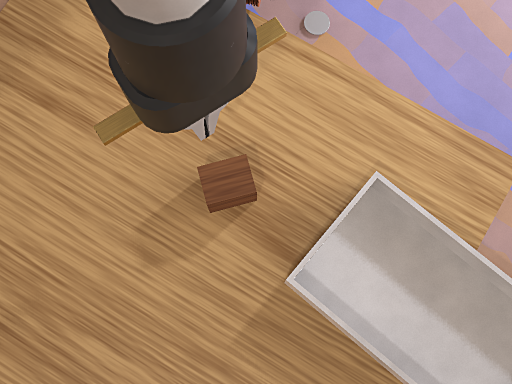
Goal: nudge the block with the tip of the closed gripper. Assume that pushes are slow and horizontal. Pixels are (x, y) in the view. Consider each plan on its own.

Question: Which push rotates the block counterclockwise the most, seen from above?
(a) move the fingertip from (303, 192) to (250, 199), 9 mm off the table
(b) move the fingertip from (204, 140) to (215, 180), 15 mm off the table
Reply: (b)

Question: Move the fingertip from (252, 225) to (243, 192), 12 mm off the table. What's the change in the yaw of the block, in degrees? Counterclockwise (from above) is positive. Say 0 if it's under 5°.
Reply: 21

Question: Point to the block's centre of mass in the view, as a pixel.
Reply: (227, 184)
